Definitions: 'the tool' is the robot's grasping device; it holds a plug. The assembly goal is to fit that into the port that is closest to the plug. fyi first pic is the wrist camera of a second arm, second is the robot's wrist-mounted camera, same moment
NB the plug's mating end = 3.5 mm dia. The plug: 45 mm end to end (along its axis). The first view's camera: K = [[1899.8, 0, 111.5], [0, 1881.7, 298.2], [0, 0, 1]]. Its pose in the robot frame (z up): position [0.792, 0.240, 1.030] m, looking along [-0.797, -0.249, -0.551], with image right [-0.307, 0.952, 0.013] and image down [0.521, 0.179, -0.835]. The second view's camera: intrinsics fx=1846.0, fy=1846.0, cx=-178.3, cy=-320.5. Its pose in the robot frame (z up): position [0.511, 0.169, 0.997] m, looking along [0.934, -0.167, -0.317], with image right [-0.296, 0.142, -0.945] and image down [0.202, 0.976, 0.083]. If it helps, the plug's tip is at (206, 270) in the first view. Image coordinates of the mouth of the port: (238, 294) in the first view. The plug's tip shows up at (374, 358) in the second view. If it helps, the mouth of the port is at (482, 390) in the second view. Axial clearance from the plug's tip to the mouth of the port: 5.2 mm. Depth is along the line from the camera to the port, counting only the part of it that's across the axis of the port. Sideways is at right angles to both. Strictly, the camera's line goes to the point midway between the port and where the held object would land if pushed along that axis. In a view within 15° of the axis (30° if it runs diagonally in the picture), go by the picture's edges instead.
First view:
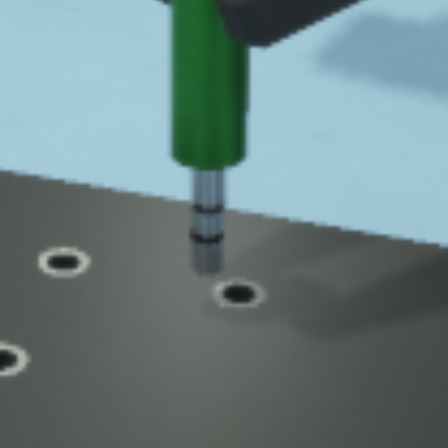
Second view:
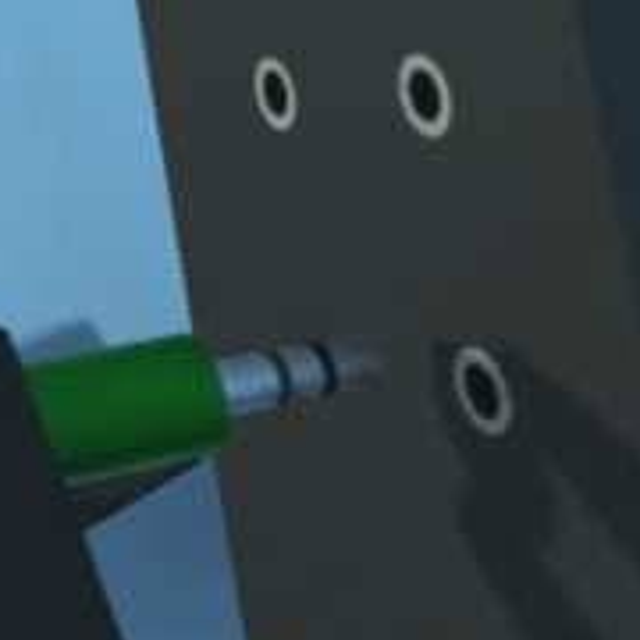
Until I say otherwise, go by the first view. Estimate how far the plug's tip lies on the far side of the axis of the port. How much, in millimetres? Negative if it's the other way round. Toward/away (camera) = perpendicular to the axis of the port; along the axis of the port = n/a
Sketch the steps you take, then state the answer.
The first view: leading end at (206, 270), port at (238, 294)
The second view: leading end at (374, 358), port at (482, 390)
Let g be the gap along the axis, d the offset away from the first view's camera, and s the offset to the right in the first view
s ≈ -3.5 mm
In the first view it looks 2.3 mm out along the axis: 0.84 g + 0.55 d + 0.01 s = 2.3
In the second view it looks 6.2 mm out along the axis: 0.83 g - 0.55 d + 0.02 s = 6.2
Solving: g = 5.2 mm, d = -3.6 mm
Answer: -3.6
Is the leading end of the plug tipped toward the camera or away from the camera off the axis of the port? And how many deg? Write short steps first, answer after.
If it were straight, the plug would be seen about 58° from end-on
It's seen about 59° from end-on
Its tail end leans 59 - 58 = 1° away from the camera, so its leading end points toward the camera
Answer: 1 degree toward
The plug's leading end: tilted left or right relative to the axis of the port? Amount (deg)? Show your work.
Leading end at (206, 270)
30 mm back along its center line: (210, 6)
If it were straight, that would be at (219, 8)
The difference has a component of 8.8 px left
At about 10.44 px/mm, that's 8.8 / 10.44 = 0.8 mm
Its tail end leans asin(0.8 / 30) = 2° that way, so its leading end points right
Answer: 2 degrees right
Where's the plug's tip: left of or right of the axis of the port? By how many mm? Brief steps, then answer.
Leading end at (206, 270), port at (238, 294)
Gap along the axis ≈ 5.2 mm
Pushed straight in, it lands at (205, 310)
Its miss has a component of 32.8 px left
Scale that way ≈ 9.39 px/mm
Offset = 32.8 / 9.39 = 3.5 mm
Answer: 3.5 mm left
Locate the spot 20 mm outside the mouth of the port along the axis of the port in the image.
(248, 131)
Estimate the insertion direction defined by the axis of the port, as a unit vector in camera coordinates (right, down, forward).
[-0.01, 0.83, 0.55]
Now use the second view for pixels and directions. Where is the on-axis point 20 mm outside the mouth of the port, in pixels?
(225, 454)
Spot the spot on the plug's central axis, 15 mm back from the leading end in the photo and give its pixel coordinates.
(184, 395)
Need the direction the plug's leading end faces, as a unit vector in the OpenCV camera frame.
[0.95, -0.05, 0.32]
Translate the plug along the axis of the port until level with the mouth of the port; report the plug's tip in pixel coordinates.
(436, 343)
